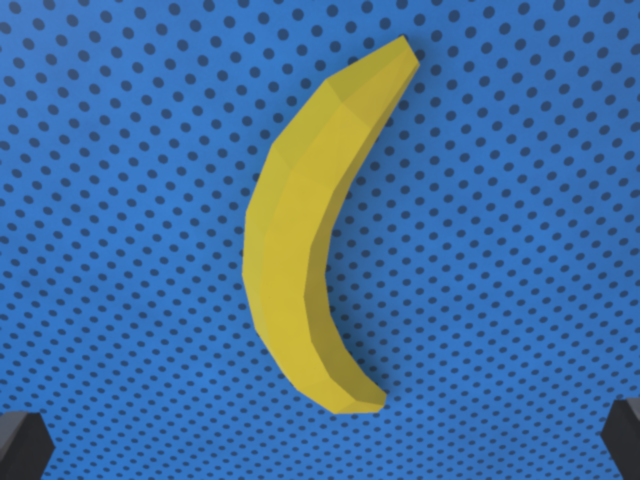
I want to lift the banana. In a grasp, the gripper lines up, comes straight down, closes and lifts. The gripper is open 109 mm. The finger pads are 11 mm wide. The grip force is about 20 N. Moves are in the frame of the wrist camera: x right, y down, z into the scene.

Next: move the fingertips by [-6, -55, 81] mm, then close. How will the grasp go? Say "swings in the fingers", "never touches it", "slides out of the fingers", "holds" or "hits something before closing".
slides out of the fingers

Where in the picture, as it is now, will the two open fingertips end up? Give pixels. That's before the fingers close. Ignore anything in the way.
[148, 187] and [463, 180]
